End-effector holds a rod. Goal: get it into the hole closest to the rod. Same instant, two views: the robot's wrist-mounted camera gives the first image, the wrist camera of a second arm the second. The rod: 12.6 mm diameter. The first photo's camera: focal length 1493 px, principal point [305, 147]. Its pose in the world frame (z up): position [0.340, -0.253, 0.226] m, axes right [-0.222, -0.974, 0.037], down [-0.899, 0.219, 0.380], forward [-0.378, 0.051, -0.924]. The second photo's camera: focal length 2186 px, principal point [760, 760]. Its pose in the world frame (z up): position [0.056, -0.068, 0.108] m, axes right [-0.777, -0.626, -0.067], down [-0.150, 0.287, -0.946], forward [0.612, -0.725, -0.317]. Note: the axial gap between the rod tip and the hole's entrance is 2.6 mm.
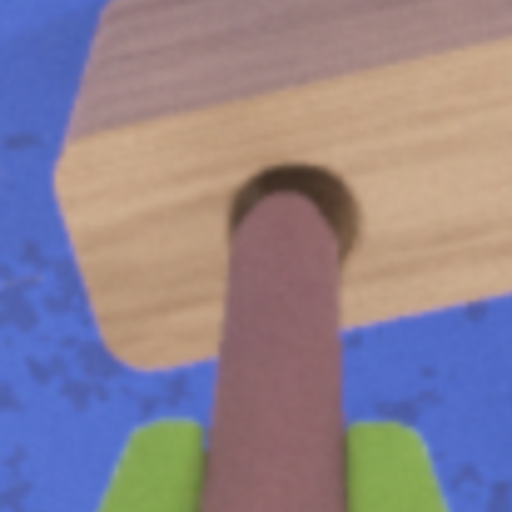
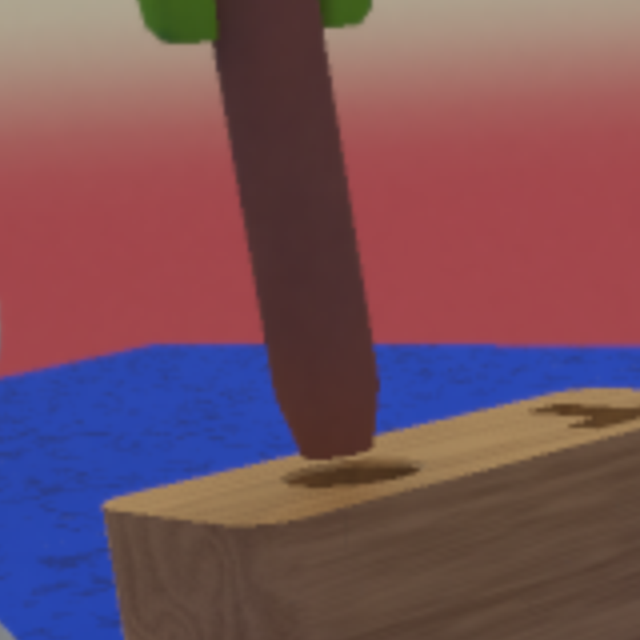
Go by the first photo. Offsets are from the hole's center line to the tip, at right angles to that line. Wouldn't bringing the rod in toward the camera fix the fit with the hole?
No

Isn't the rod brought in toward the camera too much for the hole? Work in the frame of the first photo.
Yes

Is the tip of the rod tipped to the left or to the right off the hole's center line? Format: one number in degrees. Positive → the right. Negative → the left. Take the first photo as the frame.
2
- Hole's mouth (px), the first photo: [294, 226]
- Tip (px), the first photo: [285, 225]
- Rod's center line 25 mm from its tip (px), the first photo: [281, 328]
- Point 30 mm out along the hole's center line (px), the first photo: [302, 350]
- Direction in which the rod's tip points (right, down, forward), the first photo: [0.00, -0.38, 0.93]
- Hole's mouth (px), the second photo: [353, 472]
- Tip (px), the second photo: [337, 451]
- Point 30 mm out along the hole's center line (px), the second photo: [321, 218]
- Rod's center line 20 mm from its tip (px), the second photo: [309, 284]
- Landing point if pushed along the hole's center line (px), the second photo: [340, 472]
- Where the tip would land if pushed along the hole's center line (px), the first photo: [285, 216]
